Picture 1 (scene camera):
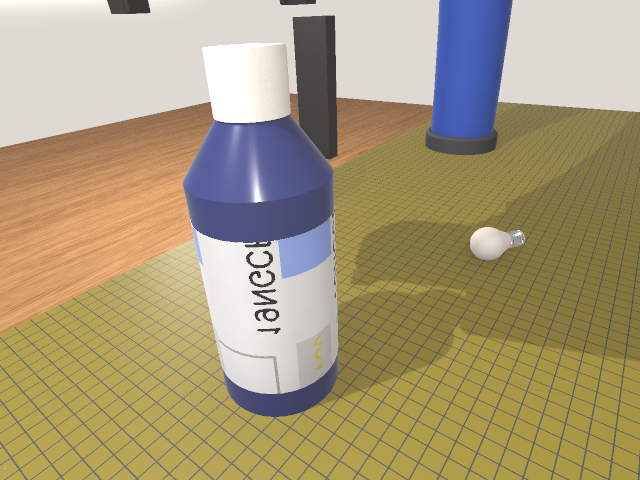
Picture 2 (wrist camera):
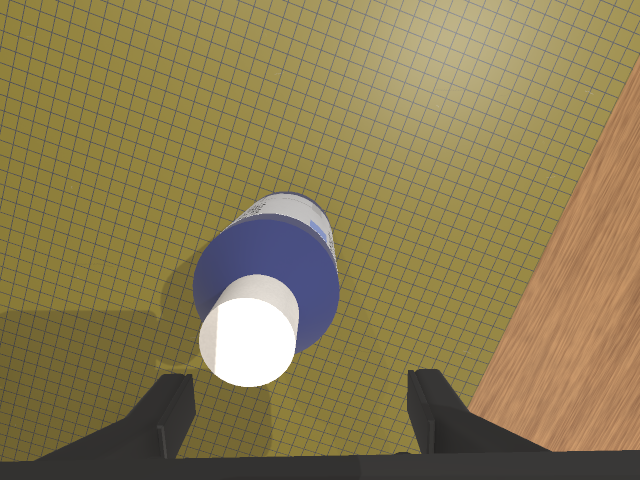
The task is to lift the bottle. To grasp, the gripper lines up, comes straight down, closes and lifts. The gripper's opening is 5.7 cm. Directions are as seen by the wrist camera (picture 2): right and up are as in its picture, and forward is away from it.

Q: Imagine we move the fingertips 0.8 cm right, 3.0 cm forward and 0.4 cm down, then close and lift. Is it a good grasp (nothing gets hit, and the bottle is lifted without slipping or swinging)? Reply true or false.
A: false

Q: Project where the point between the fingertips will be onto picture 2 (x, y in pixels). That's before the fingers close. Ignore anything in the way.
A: (327, 371)

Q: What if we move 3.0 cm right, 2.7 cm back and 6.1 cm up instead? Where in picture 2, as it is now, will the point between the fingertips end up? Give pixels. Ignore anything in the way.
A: (439, 139)

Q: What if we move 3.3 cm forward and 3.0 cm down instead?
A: (305, 444)
